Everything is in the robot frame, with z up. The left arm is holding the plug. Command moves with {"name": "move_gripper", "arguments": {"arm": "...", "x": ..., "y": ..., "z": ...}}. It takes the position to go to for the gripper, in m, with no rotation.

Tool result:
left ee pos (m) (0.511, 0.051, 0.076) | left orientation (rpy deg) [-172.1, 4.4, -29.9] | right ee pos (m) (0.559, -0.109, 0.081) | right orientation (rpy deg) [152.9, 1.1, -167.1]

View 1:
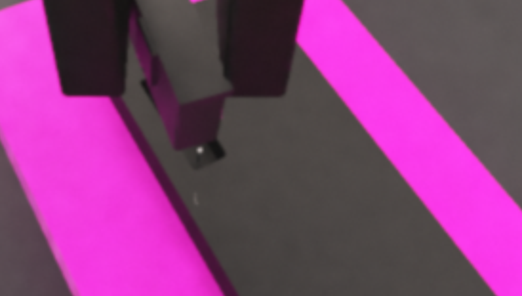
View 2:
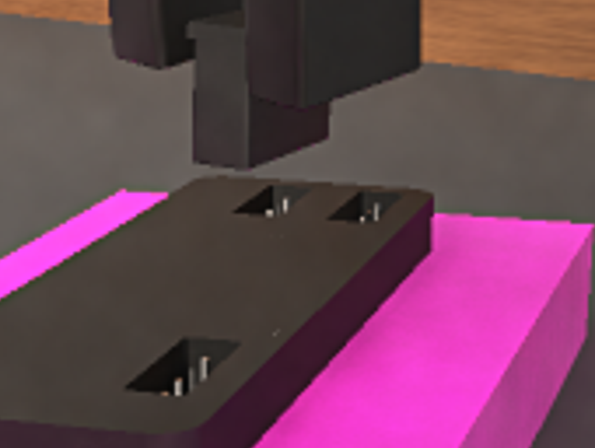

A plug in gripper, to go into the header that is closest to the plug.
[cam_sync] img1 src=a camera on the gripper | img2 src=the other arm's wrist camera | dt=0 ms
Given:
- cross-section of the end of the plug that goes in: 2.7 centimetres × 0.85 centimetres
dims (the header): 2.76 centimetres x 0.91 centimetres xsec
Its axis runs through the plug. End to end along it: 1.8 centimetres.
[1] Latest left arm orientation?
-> [-172.1, 4.4, -29.9]
